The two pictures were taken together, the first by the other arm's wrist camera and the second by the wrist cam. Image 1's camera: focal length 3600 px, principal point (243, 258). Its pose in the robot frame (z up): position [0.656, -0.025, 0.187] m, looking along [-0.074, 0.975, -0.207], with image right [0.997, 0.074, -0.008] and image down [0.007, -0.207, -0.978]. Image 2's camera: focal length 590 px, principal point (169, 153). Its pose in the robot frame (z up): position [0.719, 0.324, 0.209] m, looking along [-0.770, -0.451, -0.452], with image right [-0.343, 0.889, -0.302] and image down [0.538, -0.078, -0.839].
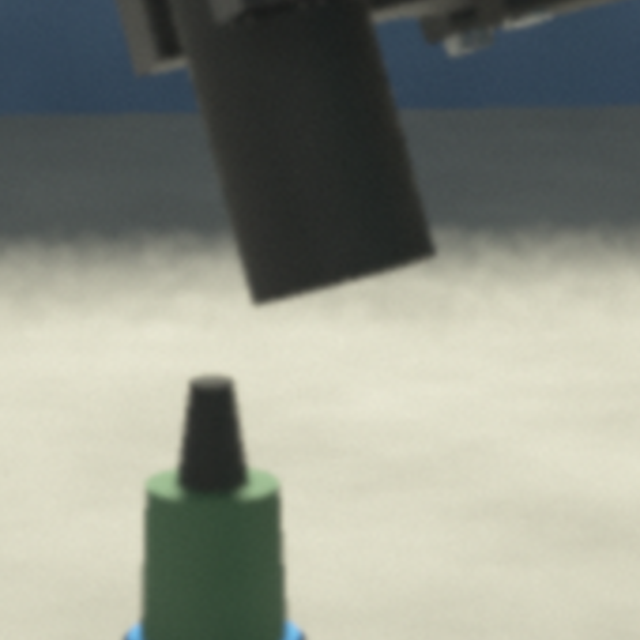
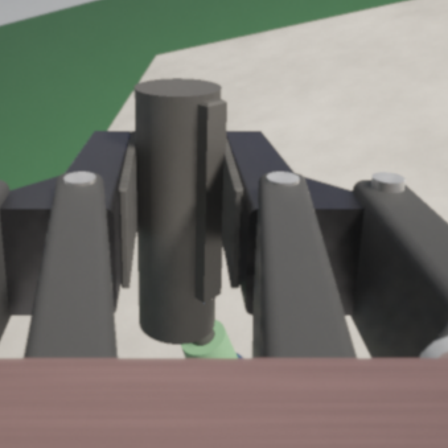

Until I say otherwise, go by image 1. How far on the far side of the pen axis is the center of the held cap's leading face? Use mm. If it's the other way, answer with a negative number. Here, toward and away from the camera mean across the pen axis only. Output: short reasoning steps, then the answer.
Image 1: bottom at (345, 282), pen at (211, 380)
Image 2: bottom at (176, 322), pen at (191, 309)
Let g be the gap along the axis, d the offset away from image 1's camera, and s the offset to the right in image 1
s ≈ 11.1 mm
In image 1 it looks 8.0 mm out along the axis: 0.97 g + 0.24 d = 8.0
In image 2 it looks -3.9 mm across the axis (right is positive): 0.86 d - 0.51 s = -3.9
Solving: g = 7.7 mm, d = 2.0 mm
So: +2.0

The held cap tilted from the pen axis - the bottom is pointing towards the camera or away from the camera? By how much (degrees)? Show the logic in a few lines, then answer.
If it were straight, the held cap would be seen about 78° from end-on
It's seen about 91° from end-on
Its top leans 91 - 78 = 13° away from the camera, so its bottom points towards the camera
So: Towards, 13 degrees

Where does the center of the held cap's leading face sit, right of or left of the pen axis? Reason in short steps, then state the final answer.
Bottom at (345, 282), pen at (211, 380)
Gap along the axis ≈ 7.8 mm
Pushed straight on, it lands at (345, 373)
Its miss has a component of 133.7 px right
Scale that way ≈ 12.02 px/mm
Offset = 133.7 / 12.02 = 11.1 mm
So: Right

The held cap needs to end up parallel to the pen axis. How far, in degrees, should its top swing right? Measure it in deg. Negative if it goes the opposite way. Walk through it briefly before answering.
Bottom at (345, 282)
20 mm back along its center line: (282, 50)
If it were straight, that would be at (344, 44)
The difference has a component of 61.3 px left
At about 12.12 px/mm, that's 61.3 / 12.12 = 5.1 mm
Its top leans asin(5.1 / 20) = 15° that way, so its bottom points right
So: +15
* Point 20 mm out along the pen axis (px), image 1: (209, 142)
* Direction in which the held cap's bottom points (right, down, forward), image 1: [0.26, 0.97, -0.04]
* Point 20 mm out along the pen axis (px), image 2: (165, 243)
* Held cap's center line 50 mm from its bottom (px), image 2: (177, 87)
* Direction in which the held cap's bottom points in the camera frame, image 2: [0.00, 0.95, 0.31]
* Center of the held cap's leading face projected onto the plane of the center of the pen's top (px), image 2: (187, 347)
